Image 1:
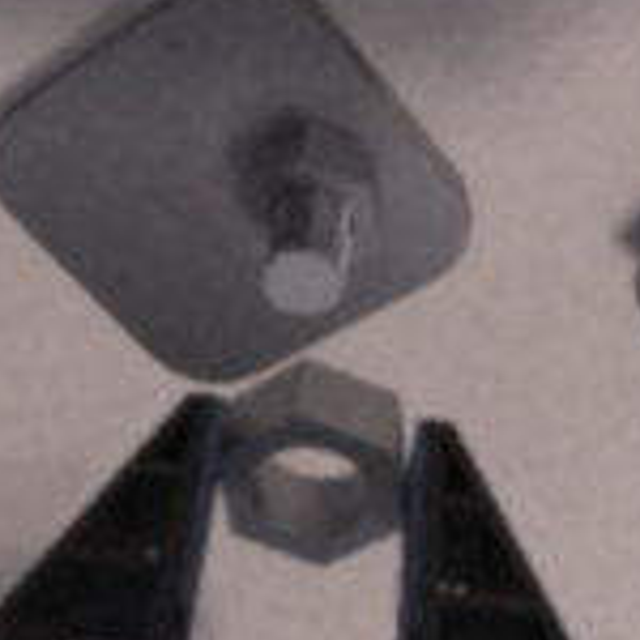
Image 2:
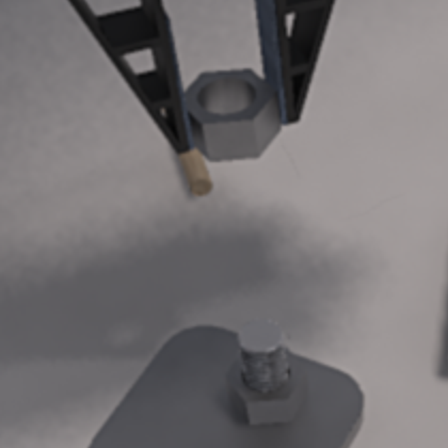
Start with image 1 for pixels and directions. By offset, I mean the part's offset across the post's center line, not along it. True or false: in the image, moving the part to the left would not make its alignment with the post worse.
True

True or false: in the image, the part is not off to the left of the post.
True

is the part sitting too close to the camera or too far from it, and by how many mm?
too close to the camera, 14.2 mm

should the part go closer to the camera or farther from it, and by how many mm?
farther from the camera, 14.2 mm

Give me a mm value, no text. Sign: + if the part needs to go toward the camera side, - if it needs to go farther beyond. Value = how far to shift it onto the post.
-14.2
